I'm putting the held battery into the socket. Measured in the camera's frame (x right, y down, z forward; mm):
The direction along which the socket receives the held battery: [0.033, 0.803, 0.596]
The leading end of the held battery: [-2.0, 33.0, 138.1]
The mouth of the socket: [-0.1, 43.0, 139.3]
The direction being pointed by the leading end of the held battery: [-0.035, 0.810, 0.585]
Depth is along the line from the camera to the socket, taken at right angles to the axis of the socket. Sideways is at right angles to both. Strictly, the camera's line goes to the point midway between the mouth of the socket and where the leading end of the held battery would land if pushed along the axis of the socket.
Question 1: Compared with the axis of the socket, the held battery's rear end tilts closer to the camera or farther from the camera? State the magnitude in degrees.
1° farther
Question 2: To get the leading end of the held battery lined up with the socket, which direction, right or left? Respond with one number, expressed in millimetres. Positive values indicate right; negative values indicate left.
1.4
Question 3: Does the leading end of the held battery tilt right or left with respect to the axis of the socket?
left
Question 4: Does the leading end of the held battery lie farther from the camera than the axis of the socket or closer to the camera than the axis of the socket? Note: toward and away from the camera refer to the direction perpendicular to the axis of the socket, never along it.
farther
